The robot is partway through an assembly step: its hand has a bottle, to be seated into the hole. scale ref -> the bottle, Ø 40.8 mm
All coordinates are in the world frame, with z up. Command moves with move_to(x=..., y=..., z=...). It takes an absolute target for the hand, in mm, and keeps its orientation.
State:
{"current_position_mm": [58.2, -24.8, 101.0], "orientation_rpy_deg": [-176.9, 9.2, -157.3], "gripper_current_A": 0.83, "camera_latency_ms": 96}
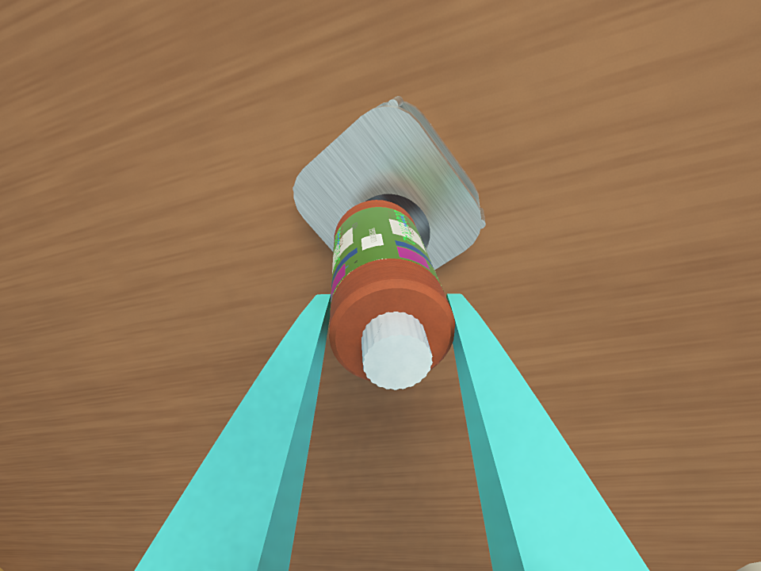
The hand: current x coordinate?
58.2
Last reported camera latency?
96 ms
